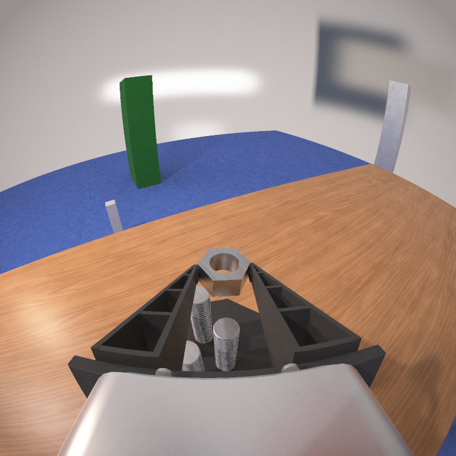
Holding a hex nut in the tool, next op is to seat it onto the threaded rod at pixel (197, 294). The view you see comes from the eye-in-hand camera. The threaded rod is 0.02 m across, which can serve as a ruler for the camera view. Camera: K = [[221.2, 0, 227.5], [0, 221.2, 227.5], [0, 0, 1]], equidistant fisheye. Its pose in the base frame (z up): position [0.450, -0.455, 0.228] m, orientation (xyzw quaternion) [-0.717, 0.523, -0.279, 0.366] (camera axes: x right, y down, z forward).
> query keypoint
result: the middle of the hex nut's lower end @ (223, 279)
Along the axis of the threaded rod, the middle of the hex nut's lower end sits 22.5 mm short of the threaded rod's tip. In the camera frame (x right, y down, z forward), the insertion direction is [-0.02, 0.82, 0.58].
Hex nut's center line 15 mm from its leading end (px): (224, 264)
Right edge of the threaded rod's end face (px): (208, 293)
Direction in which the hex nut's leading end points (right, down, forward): [-0.08, 0.83, 0.55]
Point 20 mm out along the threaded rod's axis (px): (195, 278)
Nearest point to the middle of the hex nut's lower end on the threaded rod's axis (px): (195, 275)
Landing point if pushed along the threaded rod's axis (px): (223, 297)
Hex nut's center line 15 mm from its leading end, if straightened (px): (223, 265)

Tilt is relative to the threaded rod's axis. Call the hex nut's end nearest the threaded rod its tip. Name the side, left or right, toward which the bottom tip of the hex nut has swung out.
left

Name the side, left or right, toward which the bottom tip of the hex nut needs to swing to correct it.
right

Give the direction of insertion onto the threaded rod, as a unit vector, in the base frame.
[0.00, 0.00, -1.00]

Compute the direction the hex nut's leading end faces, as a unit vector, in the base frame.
[-0.04, 0.05, -1.00]

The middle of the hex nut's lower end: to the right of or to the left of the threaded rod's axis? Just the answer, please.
Right

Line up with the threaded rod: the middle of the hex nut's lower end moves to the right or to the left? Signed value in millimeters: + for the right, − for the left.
-20.4

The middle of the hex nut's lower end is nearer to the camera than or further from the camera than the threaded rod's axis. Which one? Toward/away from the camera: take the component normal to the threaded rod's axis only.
Nearer

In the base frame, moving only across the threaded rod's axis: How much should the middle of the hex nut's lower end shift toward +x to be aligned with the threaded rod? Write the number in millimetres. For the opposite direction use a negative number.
-3.3
